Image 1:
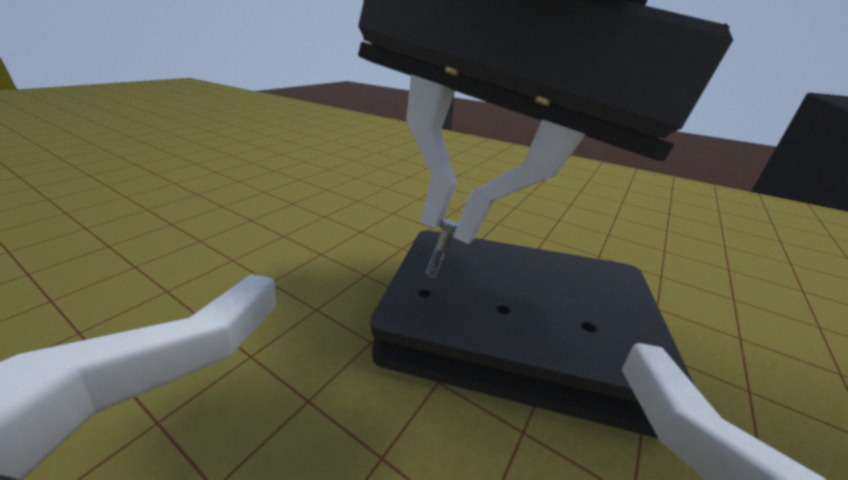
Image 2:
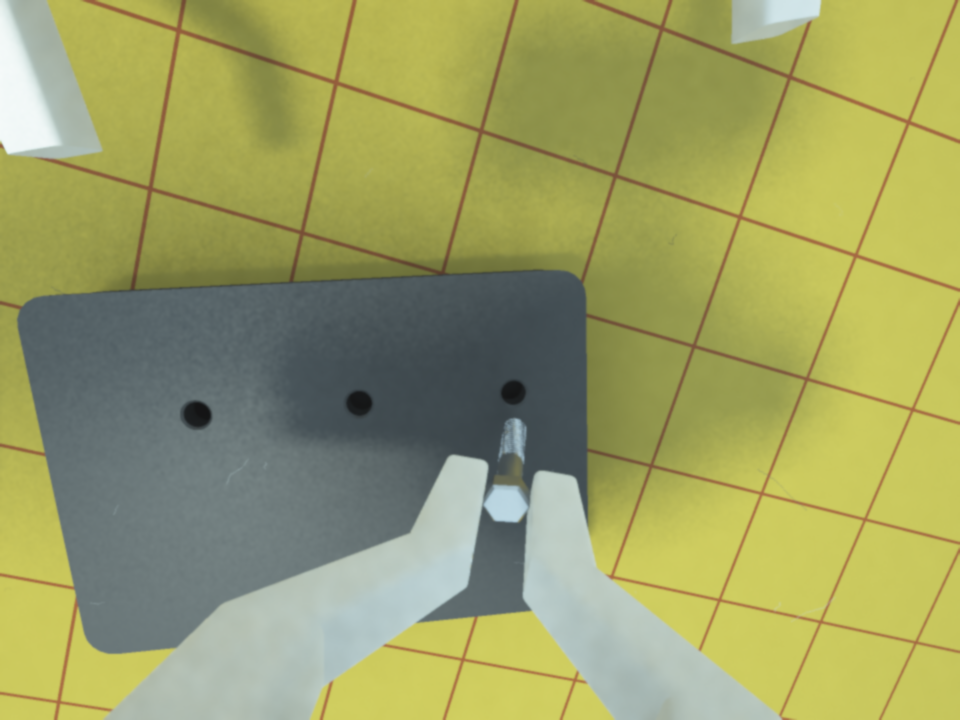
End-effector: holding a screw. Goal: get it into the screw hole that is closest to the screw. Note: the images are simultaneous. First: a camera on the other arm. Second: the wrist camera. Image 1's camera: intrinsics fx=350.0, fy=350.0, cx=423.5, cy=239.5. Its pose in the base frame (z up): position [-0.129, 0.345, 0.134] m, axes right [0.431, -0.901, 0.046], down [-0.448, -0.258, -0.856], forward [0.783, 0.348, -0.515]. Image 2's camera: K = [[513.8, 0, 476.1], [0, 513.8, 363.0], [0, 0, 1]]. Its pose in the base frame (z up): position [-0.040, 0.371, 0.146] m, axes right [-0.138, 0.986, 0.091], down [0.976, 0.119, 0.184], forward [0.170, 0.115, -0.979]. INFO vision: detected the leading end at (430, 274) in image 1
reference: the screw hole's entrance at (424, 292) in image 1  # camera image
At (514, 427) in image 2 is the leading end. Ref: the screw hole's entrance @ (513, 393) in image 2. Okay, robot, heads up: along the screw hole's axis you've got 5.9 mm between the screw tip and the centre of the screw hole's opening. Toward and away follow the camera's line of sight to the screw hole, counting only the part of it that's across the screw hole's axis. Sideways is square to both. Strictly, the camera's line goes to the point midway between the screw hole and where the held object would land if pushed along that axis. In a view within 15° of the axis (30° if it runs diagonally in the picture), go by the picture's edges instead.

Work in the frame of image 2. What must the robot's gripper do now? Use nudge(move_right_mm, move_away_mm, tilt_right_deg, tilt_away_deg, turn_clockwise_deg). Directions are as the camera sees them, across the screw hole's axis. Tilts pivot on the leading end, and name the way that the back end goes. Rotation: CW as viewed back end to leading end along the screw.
nudge(3.8, -5.1, 17, -5, 0)
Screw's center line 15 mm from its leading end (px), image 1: (441, 246)
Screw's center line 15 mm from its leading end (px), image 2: (510, 466)
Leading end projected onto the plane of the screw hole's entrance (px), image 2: (510, 419)
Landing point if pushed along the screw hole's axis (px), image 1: (430, 284)

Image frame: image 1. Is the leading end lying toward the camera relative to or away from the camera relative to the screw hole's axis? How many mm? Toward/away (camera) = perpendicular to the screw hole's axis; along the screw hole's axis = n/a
6.0 mm away

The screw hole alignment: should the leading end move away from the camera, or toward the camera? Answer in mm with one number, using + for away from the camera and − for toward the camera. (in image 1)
-6.0
